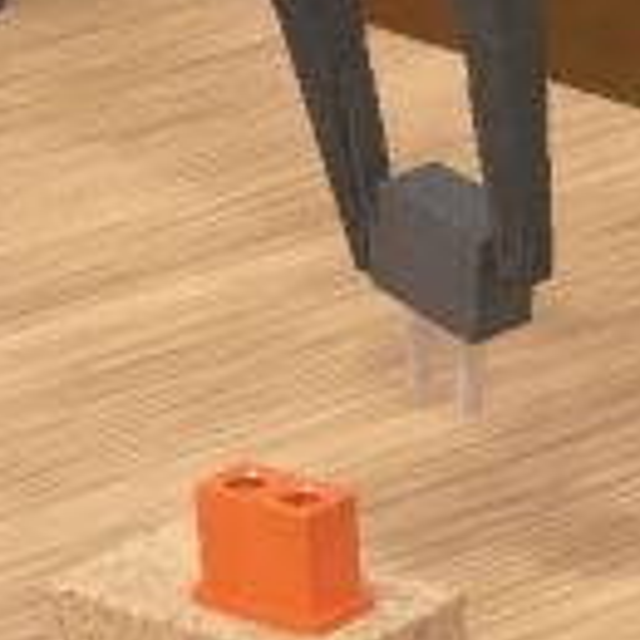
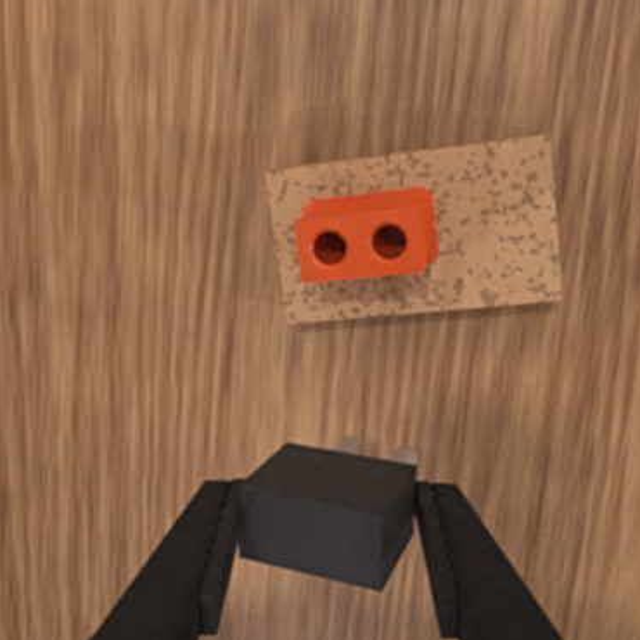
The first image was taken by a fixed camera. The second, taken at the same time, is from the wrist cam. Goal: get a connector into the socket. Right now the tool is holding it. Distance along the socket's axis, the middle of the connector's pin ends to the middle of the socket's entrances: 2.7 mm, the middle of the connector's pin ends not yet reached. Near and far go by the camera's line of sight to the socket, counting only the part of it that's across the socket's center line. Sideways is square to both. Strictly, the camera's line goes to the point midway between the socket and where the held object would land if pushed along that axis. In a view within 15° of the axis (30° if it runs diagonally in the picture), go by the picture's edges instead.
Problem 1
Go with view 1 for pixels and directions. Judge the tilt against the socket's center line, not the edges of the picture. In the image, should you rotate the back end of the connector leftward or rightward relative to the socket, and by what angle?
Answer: Leftward, 6°
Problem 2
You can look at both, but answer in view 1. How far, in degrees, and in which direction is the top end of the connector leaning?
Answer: 6° to the right
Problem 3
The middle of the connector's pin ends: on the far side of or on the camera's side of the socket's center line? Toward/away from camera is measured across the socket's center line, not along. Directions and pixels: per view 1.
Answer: far side
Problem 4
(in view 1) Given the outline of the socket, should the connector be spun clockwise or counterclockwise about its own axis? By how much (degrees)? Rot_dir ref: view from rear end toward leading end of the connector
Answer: 8° counterclockwise
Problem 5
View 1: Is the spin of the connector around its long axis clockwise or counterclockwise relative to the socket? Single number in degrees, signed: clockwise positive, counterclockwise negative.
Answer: +8
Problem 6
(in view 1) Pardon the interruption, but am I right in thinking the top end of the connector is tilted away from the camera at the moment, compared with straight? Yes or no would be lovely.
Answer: No
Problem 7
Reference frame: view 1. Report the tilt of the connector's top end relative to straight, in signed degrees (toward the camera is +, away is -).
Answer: +10°
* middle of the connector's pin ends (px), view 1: [444, 393]
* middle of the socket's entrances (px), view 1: [274, 488]
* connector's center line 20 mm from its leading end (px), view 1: [452, 288]
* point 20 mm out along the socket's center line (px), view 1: [266, 371]
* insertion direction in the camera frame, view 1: [0.07, 0.89, 0.46]
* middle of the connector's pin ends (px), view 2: [377, 451]
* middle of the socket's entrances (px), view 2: [358, 246]
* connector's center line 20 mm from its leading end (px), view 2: [343, 493]
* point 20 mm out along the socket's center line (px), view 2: [342, 265]
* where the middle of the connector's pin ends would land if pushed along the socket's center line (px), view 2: [378, 445]
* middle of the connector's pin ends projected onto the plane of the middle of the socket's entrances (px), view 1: [445, 409]
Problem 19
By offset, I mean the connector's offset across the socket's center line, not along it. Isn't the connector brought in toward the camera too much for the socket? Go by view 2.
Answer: No
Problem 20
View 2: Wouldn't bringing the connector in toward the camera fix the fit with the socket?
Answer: Yes
